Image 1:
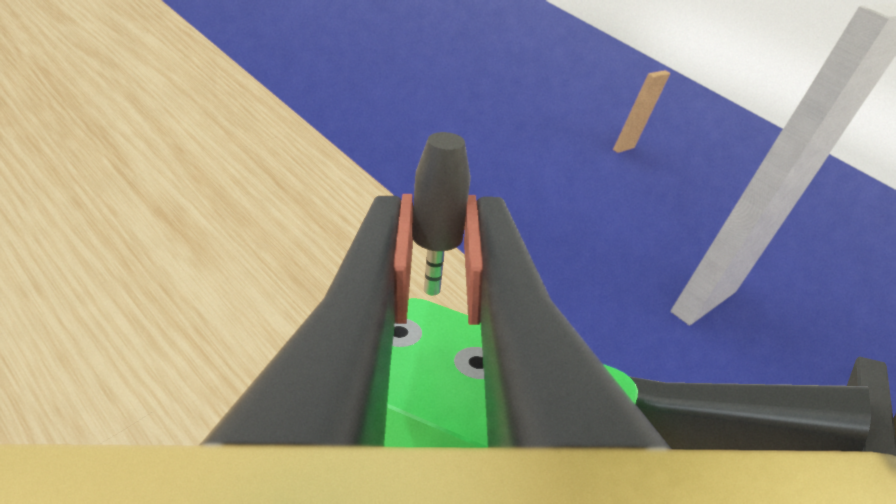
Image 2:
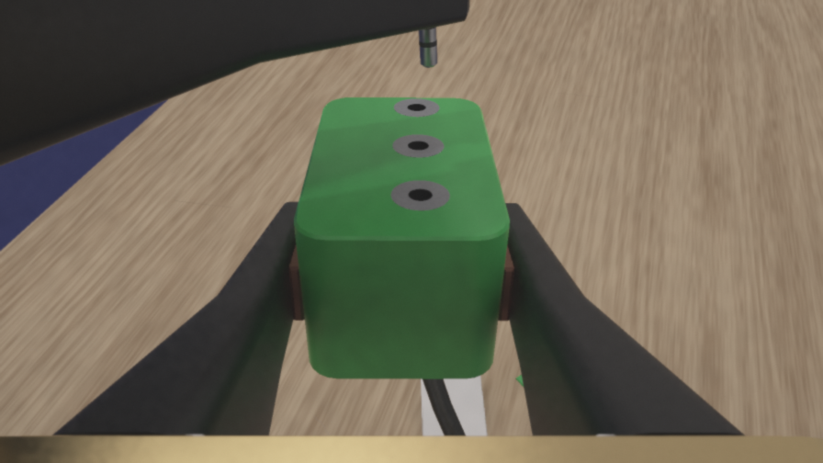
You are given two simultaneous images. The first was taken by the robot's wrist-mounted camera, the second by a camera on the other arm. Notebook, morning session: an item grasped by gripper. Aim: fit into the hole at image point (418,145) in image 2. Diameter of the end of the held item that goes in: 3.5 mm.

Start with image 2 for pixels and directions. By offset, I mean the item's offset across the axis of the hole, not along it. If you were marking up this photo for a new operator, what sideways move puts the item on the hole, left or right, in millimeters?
Left, 2 mm
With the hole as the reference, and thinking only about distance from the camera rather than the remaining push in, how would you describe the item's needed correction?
Closer to the camera
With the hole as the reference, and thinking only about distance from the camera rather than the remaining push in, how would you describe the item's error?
Further from the camera than the target
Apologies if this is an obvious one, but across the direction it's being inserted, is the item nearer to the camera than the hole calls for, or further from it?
further
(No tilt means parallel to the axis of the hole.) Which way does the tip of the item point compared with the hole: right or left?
Right
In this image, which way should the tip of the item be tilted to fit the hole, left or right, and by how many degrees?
Left, 4 degrees
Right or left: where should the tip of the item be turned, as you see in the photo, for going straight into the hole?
left
